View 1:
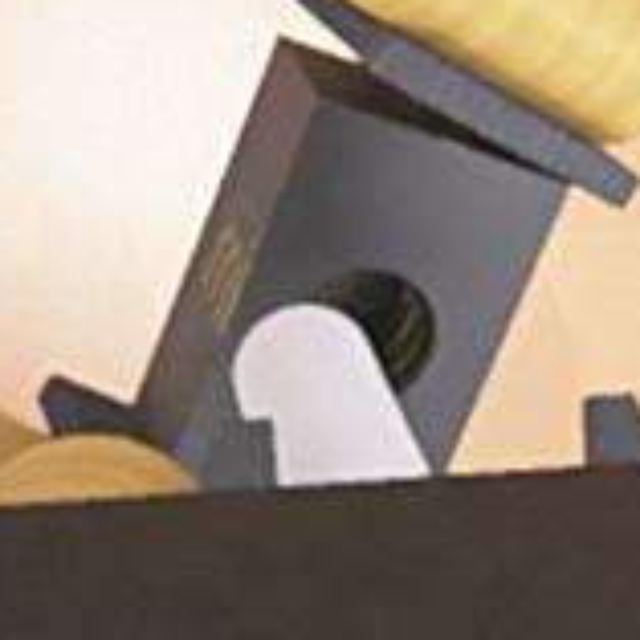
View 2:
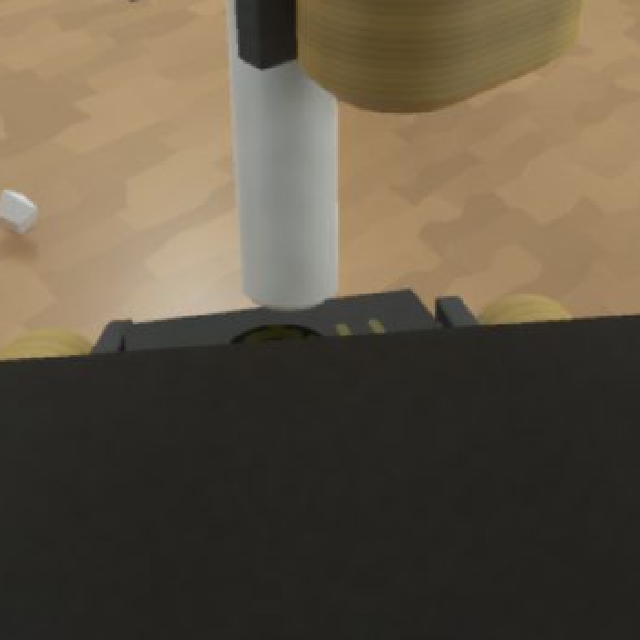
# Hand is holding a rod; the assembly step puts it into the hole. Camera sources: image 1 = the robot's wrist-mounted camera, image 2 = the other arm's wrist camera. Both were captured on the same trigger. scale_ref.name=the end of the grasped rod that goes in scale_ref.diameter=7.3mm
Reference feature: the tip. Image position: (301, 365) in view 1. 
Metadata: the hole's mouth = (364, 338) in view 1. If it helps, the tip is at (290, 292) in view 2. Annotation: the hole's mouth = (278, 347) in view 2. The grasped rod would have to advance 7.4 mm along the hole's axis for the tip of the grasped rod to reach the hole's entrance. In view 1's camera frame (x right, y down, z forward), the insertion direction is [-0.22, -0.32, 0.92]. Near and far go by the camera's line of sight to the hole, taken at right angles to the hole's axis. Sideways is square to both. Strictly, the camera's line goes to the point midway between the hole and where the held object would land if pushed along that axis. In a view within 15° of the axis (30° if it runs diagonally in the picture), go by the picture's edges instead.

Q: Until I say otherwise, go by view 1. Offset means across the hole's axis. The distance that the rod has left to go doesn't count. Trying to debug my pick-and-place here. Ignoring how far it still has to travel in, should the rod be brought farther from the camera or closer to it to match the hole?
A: Farther

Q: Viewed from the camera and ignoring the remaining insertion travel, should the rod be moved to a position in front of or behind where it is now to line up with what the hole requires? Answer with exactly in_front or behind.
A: behind

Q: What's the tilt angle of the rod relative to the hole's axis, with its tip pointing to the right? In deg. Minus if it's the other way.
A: 0

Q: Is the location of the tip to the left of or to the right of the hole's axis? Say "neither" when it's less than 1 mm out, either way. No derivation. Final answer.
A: Left
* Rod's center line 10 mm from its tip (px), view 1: (332, 445)
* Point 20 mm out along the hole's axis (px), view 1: (441, 492)
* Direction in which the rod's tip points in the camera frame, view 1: [-0.22, -0.33, 0.92]
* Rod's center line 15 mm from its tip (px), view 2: (284, 95)
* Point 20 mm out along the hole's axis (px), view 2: (268, 114)
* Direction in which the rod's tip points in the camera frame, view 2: [0.02, 0.94, 0.34]
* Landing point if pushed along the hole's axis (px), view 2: (293, 378)
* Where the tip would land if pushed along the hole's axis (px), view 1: (281, 315)
